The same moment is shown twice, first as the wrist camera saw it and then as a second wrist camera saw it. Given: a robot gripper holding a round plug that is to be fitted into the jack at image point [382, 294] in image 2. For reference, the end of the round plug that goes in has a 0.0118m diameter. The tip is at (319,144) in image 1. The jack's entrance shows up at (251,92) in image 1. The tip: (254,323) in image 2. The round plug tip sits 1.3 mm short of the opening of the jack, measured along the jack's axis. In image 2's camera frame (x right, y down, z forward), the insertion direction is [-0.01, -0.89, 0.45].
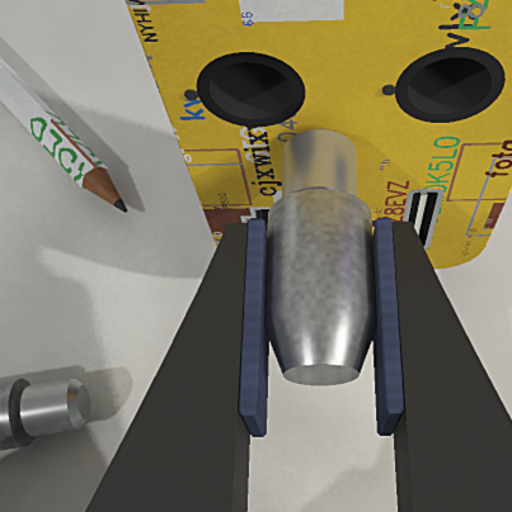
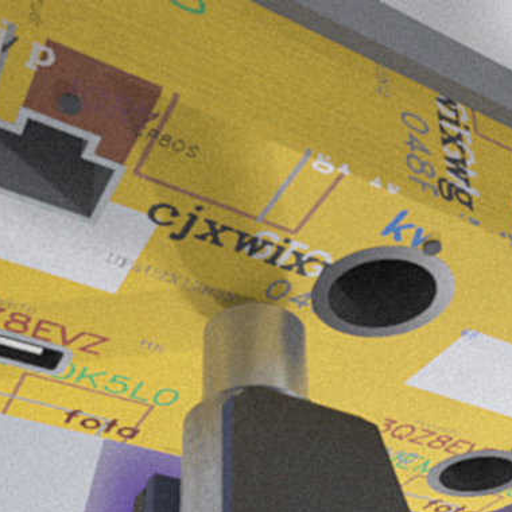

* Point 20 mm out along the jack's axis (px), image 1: (245,206)
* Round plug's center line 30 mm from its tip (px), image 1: (320,314)
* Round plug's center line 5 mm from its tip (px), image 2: (254,359)
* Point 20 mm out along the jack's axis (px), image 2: (396,450)
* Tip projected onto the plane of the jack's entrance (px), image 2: (254,314)
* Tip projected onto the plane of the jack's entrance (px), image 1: (319,137)
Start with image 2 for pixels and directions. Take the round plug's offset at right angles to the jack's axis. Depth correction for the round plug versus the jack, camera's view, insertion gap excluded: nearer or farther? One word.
nearer
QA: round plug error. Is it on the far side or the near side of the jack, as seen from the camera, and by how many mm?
Far side, 2 mm
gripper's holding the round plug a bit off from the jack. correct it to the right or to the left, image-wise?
to the right
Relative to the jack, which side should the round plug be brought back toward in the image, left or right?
Right
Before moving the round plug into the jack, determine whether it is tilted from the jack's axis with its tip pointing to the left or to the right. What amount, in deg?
0°
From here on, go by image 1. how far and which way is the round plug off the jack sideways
11 mm right
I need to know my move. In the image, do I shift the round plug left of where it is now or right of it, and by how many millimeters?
Left of it, 11 mm
